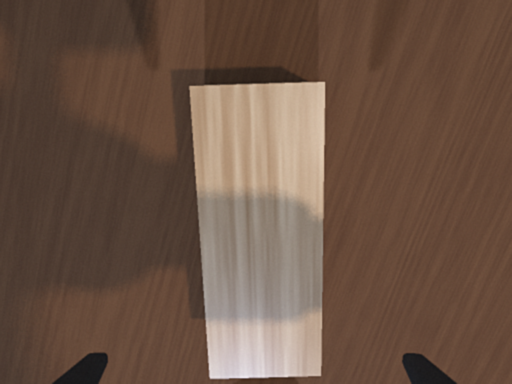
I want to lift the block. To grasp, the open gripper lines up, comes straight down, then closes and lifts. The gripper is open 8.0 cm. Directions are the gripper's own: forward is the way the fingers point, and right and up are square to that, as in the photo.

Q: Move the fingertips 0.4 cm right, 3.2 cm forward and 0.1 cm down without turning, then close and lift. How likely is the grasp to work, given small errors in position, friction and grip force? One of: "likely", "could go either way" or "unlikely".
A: unlikely
